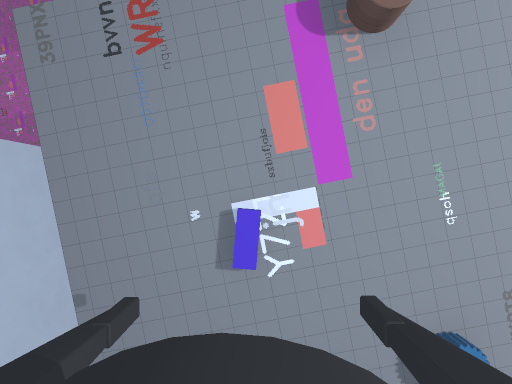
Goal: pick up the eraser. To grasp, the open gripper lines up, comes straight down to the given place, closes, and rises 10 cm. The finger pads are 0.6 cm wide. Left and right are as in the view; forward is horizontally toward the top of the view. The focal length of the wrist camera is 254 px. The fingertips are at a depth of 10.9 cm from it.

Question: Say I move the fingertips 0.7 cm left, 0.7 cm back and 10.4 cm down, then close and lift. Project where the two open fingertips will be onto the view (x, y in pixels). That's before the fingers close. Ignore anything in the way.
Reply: (189, 256) and (301, 256)

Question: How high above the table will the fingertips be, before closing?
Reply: 1.7 cm

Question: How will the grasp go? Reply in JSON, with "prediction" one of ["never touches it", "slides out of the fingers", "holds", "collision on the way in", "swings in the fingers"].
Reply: {"prediction": "never touches it"}

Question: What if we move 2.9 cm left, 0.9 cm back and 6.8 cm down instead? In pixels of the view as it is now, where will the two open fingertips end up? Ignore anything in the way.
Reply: (143, 273) and (278, 273)

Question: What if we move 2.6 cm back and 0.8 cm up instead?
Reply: (130, 381) and (367, 381)

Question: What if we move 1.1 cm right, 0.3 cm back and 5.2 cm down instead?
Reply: (194, 273) and (343, 272)

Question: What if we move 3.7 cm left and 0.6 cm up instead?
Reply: (42, 313) and (273, 312)

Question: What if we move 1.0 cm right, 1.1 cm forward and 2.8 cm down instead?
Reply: (182, 262) and (357, 261)

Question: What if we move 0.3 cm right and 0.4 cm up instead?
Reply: (143, 311) and (372, 310)

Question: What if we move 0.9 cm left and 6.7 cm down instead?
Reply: (172, 261) and (308, 260)
